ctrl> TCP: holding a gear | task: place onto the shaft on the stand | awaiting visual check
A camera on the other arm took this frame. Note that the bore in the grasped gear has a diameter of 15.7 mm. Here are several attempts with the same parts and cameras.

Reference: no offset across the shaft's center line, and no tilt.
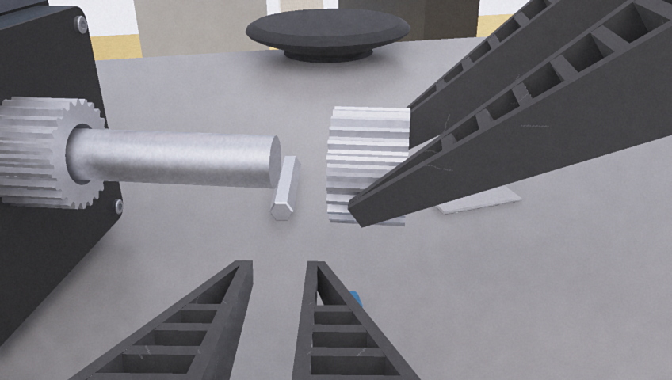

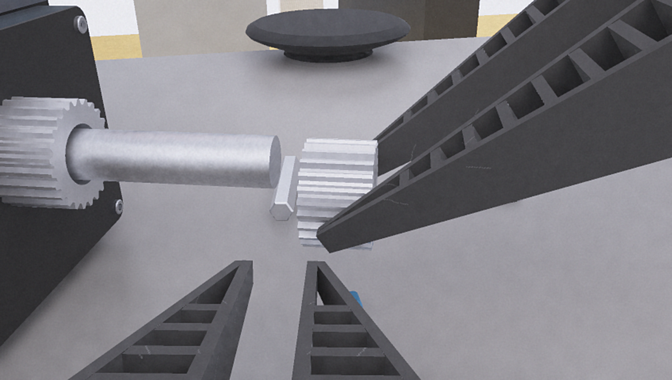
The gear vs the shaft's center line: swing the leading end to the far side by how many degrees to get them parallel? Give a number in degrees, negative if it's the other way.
0

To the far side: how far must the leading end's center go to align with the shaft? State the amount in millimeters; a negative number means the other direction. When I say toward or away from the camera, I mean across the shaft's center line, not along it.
-9.4
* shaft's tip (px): (275, 162)
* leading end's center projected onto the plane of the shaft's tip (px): (282, 191)
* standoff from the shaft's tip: 6.5 mm

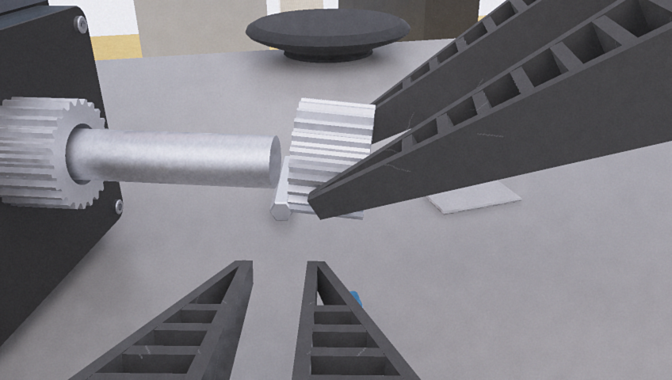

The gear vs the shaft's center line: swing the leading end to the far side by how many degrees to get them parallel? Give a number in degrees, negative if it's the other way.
3

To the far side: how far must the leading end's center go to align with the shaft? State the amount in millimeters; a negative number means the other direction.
-1.0
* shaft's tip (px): (275, 162)
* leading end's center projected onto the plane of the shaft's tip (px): (276, 154)
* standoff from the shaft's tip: 5.2 mm
